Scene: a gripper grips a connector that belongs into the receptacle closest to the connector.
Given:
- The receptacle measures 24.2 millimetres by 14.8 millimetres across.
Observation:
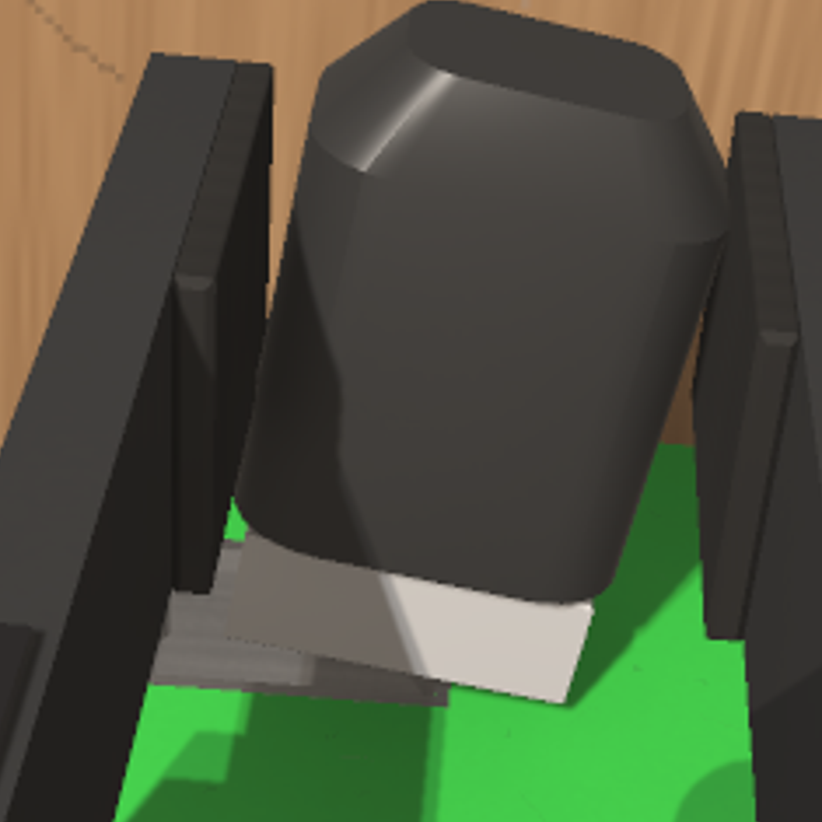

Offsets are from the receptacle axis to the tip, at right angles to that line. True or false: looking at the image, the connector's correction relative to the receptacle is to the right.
False

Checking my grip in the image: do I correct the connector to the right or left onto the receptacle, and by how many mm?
Left, 9.2 mm

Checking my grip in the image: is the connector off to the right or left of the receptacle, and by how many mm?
Right, 9.2 mm

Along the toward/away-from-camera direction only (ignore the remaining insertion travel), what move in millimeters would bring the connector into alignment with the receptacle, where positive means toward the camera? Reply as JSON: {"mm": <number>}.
{"mm": -3.1}

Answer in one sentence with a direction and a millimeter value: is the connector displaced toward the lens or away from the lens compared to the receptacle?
It is displaced 3.1 mm toward the lens.

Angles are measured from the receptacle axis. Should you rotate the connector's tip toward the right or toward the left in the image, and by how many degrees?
Toward the right, 8°

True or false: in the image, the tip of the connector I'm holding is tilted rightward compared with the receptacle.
False
